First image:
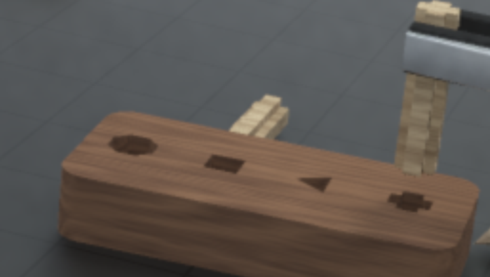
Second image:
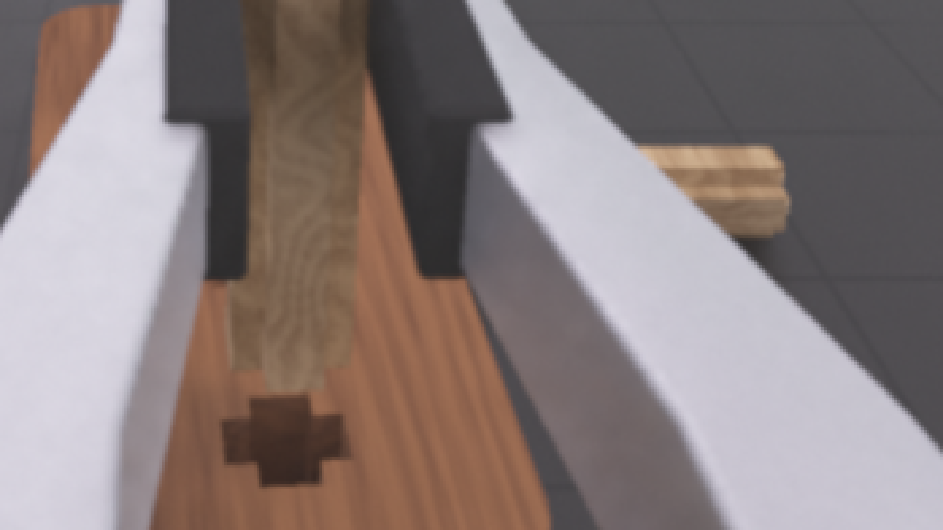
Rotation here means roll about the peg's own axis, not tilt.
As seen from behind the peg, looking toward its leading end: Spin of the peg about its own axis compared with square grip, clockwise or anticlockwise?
Anticlockwise

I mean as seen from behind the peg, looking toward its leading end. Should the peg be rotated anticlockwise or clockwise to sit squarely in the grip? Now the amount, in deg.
3° clockwise
